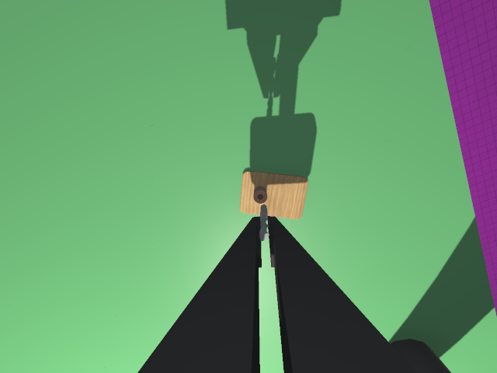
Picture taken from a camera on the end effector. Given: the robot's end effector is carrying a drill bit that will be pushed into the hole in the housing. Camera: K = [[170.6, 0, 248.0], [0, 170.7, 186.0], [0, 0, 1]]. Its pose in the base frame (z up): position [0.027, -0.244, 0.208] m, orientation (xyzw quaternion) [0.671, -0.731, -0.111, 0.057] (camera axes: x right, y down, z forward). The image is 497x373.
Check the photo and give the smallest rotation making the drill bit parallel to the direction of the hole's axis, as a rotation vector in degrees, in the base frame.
[0, -8, 0]

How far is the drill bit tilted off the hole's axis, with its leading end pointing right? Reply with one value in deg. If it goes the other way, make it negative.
+1

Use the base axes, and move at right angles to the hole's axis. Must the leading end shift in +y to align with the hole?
yes

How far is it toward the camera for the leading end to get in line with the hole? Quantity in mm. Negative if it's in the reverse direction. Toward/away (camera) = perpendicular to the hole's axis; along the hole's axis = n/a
-1

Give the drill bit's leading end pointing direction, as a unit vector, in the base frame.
[-0.13, 0.00, -0.99]

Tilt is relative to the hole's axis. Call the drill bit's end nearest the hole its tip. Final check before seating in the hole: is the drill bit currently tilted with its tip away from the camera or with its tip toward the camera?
It is tilted with its tip 8° away from the camera.

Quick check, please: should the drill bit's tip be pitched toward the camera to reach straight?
Yes
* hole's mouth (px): (260, 196)
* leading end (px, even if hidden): (263, 207)
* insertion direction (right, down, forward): [0.07, -0.24, 0.97]
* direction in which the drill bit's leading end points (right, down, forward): [0.08, -0.11, 0.99]

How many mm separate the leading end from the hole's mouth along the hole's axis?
Can't tell exactly at this size: probably 21 to 41 mm. A closer look would help.
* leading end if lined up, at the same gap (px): (260, 207)
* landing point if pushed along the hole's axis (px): (263, 196)
